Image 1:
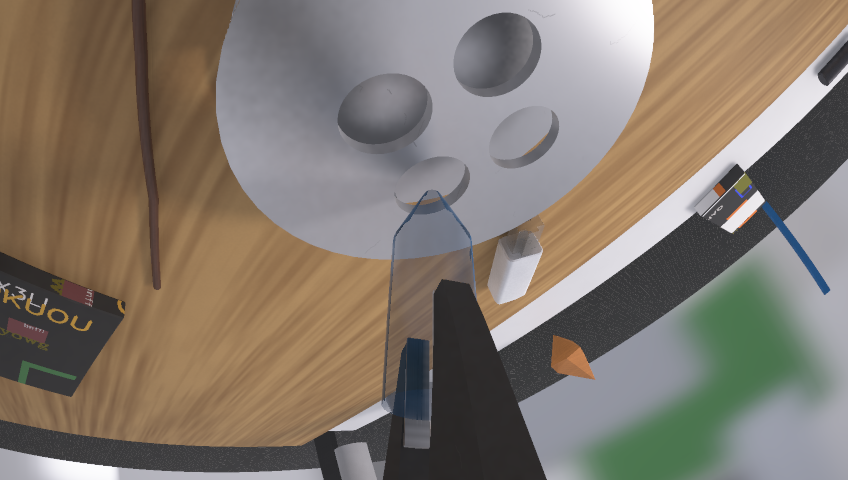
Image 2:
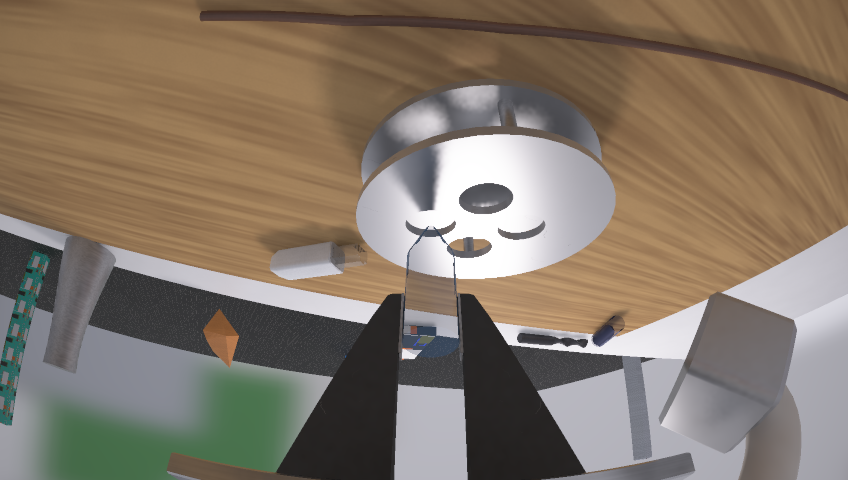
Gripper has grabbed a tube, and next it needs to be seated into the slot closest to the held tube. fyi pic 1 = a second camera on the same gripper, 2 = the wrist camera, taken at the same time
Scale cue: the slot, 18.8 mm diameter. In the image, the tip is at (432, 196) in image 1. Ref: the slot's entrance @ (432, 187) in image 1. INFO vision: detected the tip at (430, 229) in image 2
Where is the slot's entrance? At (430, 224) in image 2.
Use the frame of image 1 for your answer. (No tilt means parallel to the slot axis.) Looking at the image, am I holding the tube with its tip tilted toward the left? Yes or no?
No
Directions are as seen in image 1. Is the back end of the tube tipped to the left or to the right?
left
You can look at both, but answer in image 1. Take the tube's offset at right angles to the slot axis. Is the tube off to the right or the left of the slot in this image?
The left
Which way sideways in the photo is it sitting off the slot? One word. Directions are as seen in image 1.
left
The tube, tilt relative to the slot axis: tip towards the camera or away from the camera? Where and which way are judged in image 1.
Away
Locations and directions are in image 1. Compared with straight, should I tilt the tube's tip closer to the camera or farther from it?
Closer to the camera.
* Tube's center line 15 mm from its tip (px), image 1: (432, 245)
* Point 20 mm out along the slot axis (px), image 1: (463, 253)
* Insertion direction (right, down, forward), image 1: [-0.31, -0.76, 0.57]
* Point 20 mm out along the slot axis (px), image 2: (431, 273)
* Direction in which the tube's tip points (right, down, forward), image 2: [0.00, -0.67, 0.75]
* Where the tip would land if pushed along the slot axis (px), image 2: (430, 222)
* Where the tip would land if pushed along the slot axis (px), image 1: (428, 187)
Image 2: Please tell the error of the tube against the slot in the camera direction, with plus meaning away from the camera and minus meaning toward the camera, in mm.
-1.2 mm
